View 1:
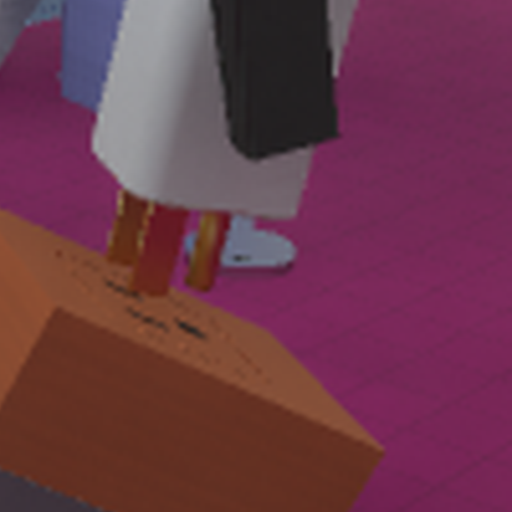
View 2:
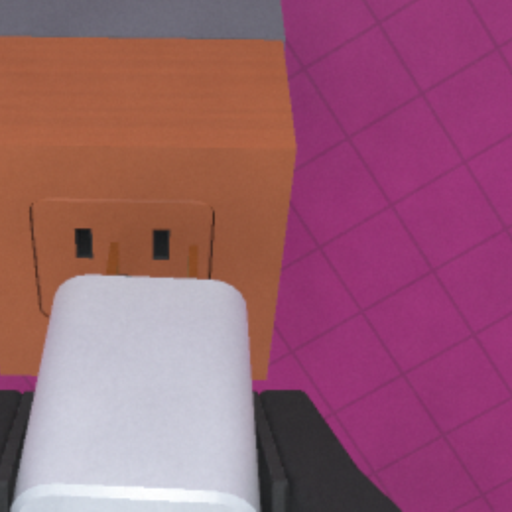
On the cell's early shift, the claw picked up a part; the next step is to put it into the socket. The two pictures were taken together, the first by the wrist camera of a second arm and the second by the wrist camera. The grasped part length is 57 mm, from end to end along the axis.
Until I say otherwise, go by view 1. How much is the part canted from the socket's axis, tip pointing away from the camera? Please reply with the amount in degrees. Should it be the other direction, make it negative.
9
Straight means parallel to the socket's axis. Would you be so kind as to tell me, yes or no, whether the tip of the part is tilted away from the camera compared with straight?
Yes
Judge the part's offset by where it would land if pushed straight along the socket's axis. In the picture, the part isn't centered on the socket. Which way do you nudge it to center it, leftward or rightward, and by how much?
Rightward, 2.3 mm
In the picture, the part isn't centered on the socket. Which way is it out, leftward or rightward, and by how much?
Leftward, 2.3 mm
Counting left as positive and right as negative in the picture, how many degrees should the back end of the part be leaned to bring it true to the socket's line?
-14°
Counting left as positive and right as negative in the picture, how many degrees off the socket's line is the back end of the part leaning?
14°
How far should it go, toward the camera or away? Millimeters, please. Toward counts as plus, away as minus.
+4.7 mm
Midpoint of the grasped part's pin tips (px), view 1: (164, 283)
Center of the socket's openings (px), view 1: (161, 316)
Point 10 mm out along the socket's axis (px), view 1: (192, 262)
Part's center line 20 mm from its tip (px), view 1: (195, 165)
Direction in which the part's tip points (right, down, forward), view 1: [-0.22, 0.90, 0.38]
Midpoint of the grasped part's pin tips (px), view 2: (153, 285)
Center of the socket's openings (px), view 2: (122, 263)
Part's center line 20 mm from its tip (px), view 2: (148, 366)
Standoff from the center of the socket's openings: 4.1 mm
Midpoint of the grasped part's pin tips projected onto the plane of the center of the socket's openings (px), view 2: (153, 264)
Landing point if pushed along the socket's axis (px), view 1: (151, 305)
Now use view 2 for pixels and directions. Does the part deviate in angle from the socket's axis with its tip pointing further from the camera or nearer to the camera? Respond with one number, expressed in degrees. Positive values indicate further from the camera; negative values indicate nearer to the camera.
17
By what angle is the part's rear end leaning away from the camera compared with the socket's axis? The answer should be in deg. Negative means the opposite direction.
-17
